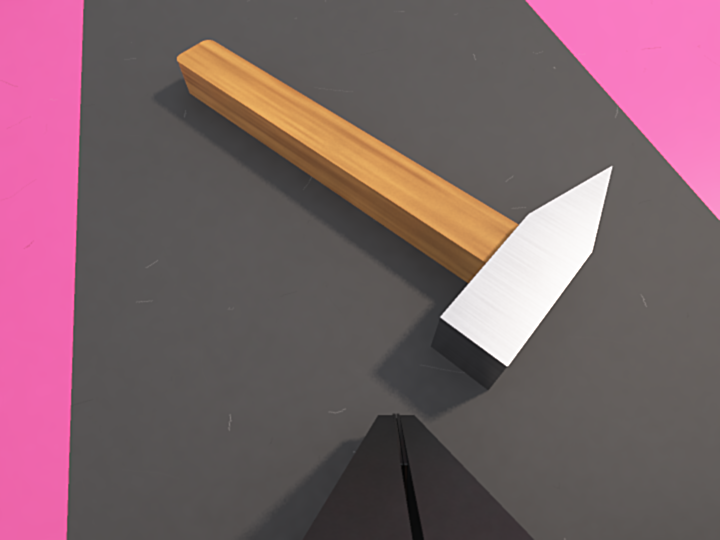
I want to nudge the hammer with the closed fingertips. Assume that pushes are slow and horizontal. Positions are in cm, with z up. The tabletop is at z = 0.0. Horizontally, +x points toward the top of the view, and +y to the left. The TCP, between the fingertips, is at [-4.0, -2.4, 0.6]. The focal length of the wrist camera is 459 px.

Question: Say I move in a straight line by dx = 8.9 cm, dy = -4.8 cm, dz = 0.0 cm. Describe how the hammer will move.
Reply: It slides, and turns clockwise by about 20° (seen from above).

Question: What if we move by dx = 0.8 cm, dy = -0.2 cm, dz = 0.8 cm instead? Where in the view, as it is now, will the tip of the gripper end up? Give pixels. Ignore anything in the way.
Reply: [402, 408]

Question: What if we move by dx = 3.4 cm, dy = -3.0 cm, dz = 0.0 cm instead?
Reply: [473, 340]
